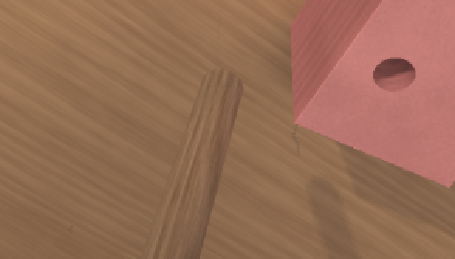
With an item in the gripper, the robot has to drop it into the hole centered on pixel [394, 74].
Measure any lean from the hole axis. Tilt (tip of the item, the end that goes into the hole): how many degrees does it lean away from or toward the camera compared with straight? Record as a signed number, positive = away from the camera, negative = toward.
6°
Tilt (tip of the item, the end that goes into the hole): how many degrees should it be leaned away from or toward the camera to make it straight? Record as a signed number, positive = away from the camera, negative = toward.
-6°
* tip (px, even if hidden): [222, 85]
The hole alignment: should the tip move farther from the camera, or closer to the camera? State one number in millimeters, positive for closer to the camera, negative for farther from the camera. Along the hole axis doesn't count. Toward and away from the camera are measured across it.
-6.2
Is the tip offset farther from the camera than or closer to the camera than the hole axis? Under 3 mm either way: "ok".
closer
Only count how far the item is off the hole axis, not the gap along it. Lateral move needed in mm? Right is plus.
35.5 mm
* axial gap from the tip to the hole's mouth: 8.7 mm
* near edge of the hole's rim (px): [394, 58]
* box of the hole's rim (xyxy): [372, 58, 415, 91]
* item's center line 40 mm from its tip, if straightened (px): [211, 240]
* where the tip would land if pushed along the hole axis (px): [224, 59]
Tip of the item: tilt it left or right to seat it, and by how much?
Left by 6°
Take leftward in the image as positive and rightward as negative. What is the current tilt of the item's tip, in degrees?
-6°
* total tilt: 9°
